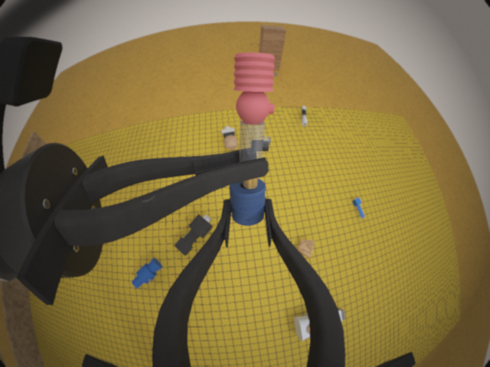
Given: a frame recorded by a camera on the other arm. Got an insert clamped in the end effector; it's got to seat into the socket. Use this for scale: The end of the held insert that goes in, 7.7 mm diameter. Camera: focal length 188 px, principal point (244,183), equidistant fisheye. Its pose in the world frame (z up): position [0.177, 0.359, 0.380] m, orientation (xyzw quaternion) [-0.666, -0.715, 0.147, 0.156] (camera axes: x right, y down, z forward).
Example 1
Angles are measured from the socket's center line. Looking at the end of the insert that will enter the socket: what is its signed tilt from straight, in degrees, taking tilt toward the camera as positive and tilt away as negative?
-2°
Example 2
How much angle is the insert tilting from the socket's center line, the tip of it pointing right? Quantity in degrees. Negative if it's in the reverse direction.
-2
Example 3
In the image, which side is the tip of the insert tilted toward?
Left
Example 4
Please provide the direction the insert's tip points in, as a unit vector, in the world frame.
[0.54, 0.04, -0.84]
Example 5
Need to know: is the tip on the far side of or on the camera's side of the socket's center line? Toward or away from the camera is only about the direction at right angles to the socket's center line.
Camera's side
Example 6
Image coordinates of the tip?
(250,185)
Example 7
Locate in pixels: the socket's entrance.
(247,184)
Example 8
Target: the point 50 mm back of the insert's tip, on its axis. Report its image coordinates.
(253,88)
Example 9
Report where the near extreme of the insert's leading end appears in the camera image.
(250,189)
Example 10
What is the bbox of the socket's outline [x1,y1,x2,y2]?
[240, 181, 254, 188]
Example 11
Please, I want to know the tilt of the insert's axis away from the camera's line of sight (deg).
57°
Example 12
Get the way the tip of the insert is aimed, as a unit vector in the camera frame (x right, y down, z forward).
[-0.02, 0.84, 0.54]
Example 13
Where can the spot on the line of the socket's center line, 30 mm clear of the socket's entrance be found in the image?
(246,133)
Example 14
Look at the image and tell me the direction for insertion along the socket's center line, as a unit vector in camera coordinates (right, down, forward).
[0.02, 0.86, 0.50]
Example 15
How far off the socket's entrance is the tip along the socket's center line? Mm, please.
2.4 mm
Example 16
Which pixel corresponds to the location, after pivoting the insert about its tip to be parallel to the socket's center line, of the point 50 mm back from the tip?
(249,88)
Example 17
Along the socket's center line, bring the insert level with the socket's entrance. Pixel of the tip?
(250,188)
